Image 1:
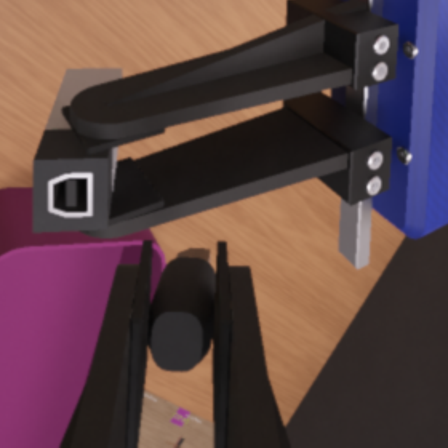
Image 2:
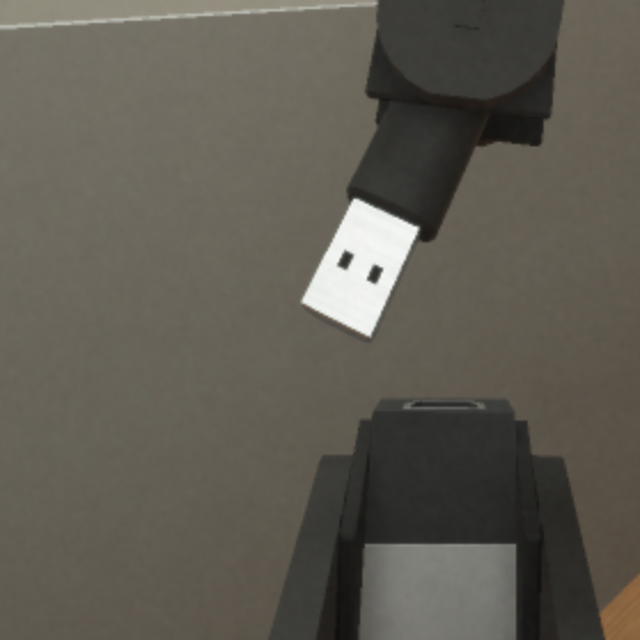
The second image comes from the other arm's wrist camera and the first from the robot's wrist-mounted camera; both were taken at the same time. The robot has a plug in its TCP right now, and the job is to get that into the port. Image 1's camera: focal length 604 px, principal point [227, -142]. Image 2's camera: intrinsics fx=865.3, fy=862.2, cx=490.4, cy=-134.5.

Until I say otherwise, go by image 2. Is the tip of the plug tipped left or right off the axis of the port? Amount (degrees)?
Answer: left, 23 degrees

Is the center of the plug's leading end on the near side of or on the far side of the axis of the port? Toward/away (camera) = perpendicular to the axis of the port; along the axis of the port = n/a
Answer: near side

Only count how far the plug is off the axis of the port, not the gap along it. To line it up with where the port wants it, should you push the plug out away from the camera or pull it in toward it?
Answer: Push out

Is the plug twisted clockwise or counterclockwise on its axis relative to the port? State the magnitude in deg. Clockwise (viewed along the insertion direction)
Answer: clockwise, 2 degrees

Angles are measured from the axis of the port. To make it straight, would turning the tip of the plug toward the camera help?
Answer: No

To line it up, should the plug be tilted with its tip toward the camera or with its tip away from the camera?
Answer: Tilt it 7° with its tip away from the camera.
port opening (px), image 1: [70, 195]
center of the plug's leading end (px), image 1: [193, 268]
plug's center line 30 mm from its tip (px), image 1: [180, 327]
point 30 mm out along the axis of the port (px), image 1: [44, 302]
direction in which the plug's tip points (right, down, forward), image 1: [0.02, 0.31, 0.95]
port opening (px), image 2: [444, 404]
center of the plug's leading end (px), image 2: [337, 326]
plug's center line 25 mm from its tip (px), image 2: [437, 116]
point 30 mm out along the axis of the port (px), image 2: [451, 165]
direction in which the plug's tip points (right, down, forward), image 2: [-0.39, 0.74, -0.54]
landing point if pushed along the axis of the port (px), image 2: [329, 432]
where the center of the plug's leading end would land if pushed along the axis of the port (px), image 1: [191, 237]
